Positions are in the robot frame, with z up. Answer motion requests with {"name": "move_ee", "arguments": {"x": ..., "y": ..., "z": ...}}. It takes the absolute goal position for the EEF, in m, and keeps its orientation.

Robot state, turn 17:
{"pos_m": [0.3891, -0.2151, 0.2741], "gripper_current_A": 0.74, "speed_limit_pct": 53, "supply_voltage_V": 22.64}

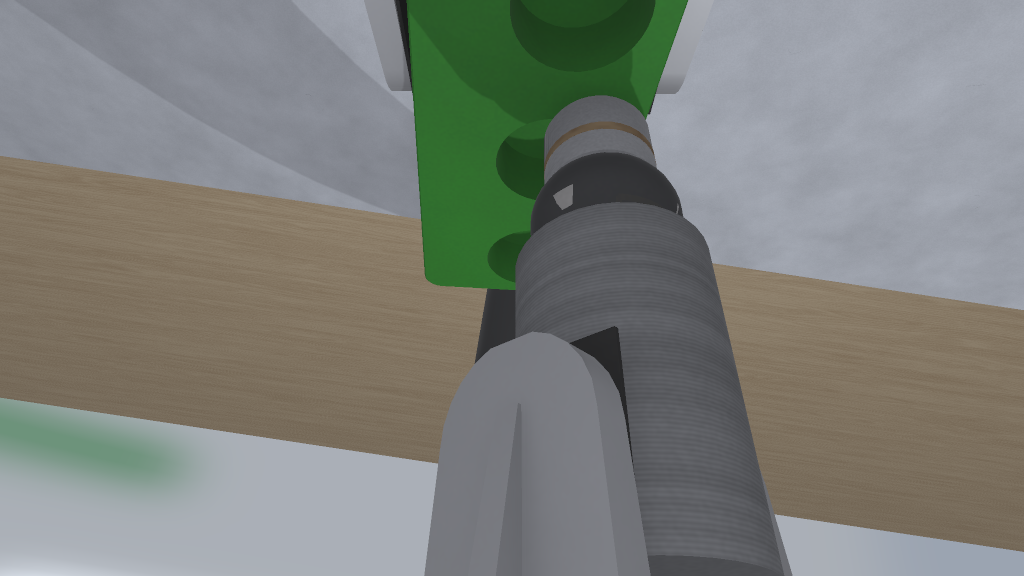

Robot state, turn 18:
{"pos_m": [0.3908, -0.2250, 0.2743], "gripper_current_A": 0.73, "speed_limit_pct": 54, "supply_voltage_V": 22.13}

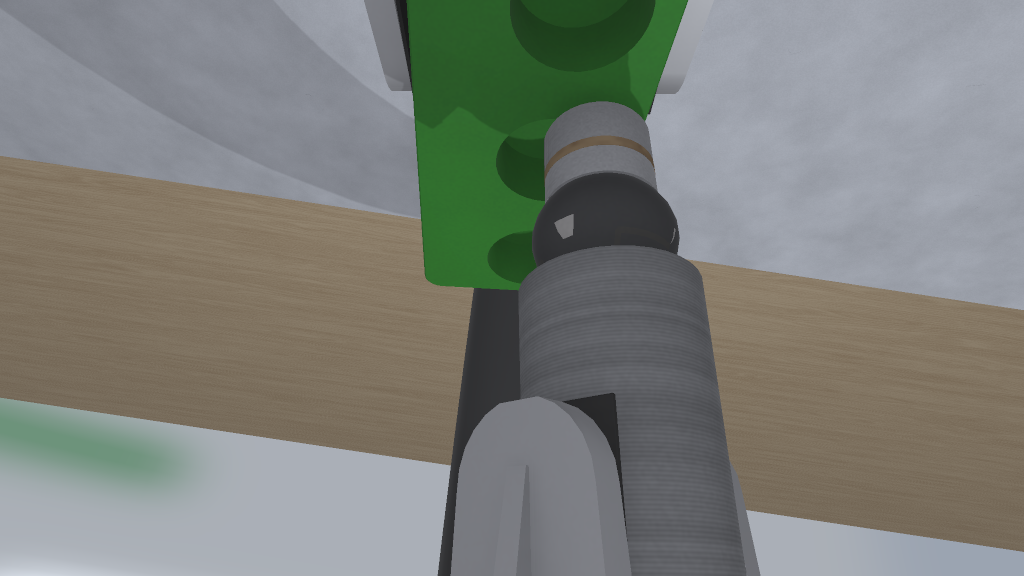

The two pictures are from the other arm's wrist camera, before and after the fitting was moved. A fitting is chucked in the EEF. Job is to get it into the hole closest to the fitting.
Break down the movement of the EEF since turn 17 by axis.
[0.0017, -0.0099, 0.0002]
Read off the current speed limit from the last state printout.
54%
